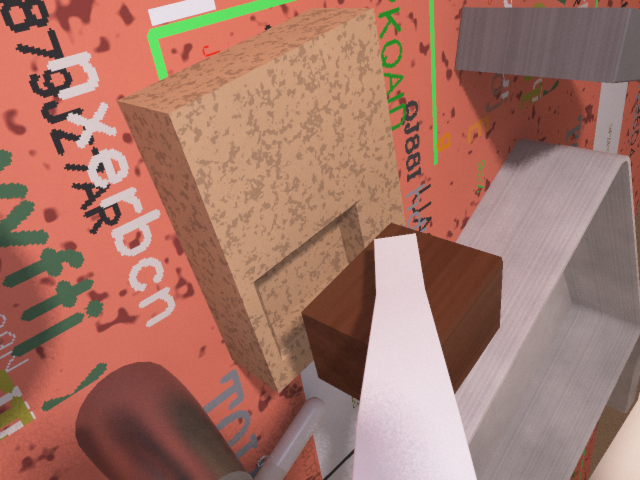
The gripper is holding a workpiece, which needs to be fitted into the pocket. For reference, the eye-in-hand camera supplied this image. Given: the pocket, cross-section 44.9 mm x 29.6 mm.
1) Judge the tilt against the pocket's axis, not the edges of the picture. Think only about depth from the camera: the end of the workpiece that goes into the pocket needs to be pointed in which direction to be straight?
Away from the camera
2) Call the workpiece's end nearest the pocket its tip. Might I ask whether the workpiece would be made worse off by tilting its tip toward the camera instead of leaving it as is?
Yes
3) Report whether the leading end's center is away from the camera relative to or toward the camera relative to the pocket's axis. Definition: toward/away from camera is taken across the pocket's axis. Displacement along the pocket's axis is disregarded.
Toward
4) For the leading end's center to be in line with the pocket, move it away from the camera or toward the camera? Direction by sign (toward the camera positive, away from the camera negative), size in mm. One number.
-10.8
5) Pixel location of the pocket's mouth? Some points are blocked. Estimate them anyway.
(323, 278)
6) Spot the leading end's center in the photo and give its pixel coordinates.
(353, 297)
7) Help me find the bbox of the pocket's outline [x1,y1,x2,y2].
[260, 205, 373, 353]
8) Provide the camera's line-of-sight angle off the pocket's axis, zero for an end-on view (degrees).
51.1°
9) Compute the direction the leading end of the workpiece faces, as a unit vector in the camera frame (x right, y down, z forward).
[-0.77, -0.28, 0.58]
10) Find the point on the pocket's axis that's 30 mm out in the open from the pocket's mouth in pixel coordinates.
(396, 312)
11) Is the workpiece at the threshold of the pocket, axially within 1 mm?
No
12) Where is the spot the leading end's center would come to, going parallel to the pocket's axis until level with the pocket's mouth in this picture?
(301, 272)
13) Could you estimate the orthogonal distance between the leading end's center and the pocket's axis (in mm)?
10.9 mm
